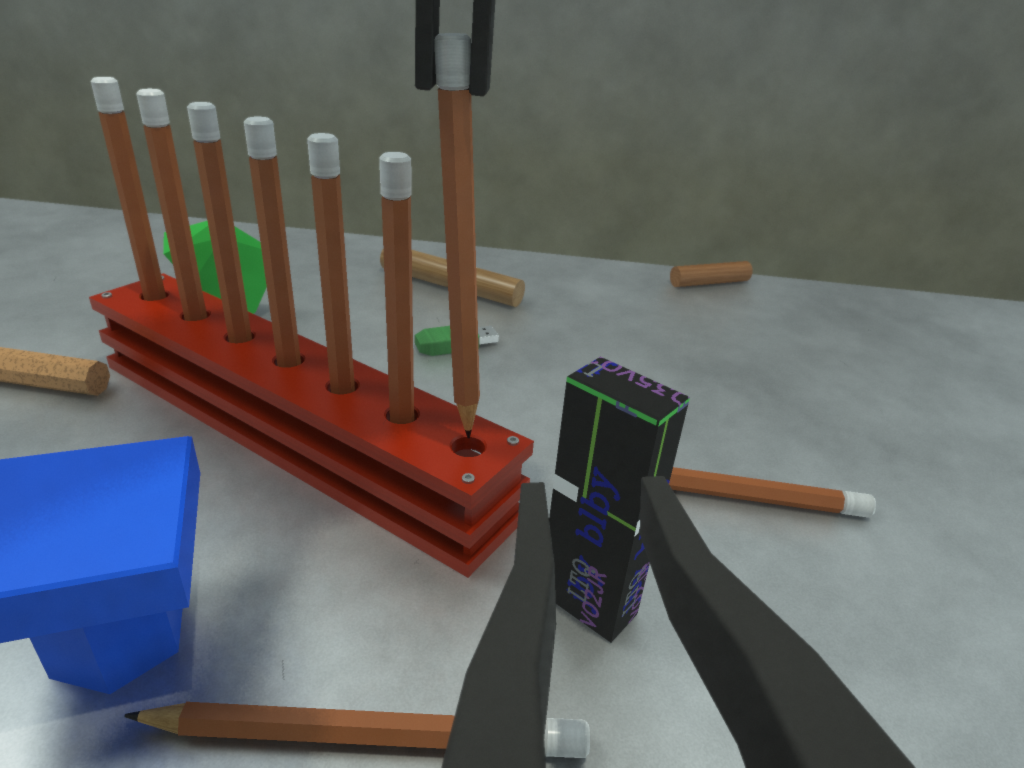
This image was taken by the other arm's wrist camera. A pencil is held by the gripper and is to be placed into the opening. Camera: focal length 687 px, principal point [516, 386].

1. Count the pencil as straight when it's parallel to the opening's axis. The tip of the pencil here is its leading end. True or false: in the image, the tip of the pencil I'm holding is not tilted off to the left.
True

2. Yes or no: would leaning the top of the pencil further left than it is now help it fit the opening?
no
